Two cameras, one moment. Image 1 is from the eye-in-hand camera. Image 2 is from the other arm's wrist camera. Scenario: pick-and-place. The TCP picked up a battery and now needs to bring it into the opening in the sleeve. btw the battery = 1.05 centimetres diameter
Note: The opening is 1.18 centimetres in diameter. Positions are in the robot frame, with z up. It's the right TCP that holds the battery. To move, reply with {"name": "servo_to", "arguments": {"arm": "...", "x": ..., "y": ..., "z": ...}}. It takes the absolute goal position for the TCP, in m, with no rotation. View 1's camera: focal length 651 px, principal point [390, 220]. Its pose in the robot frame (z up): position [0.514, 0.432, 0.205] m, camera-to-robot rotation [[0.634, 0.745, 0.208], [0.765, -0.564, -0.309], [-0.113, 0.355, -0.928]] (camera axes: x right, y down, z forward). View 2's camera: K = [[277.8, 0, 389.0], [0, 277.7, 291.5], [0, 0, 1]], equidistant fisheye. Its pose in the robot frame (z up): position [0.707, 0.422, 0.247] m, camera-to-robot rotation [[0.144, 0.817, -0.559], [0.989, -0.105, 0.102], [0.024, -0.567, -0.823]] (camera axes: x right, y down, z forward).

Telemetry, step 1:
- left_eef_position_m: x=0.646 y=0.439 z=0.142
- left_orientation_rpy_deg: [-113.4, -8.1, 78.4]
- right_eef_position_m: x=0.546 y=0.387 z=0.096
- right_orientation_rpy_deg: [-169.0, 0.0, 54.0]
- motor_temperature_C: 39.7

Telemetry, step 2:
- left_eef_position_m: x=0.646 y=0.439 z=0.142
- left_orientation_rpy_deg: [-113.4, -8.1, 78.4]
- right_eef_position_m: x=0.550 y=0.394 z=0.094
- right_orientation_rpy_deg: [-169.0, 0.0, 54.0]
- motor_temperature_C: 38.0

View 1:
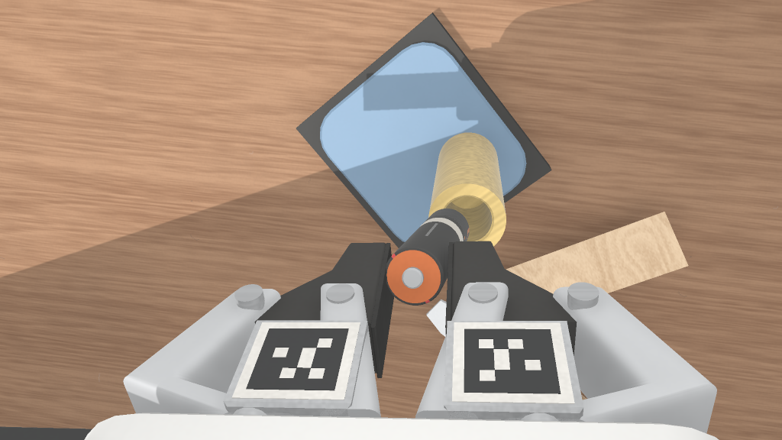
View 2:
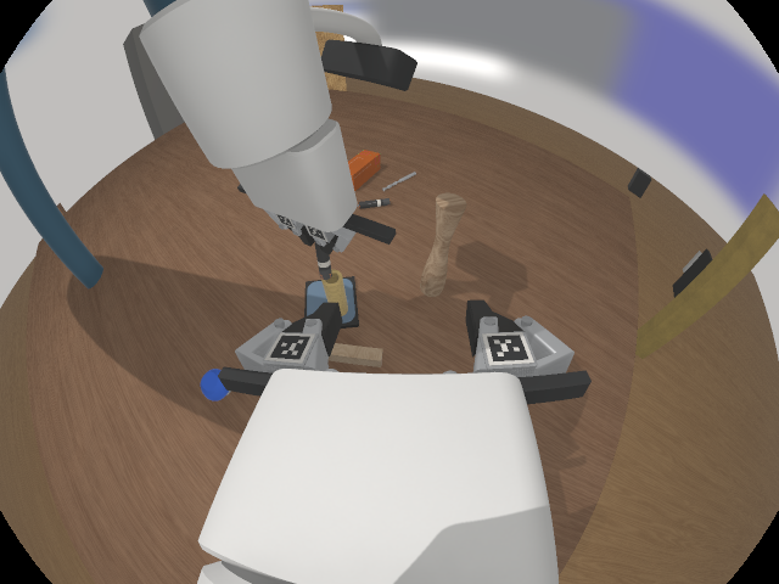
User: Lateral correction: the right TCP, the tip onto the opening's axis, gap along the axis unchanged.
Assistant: {"name": "servo_to", "arguments": {"arm": "right", "x": 0.551, "y": 0.399, "z": 0.094}}
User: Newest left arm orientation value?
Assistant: [-113.4, -8.1, 78.4]
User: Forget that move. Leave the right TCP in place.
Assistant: {"name": "servo_to", "arguments": {"arm": "right", "x": 0.550, "y": 0.394, "z": 0.094}}
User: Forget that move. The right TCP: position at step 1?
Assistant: x=0.546 y=0.387 z=0.096
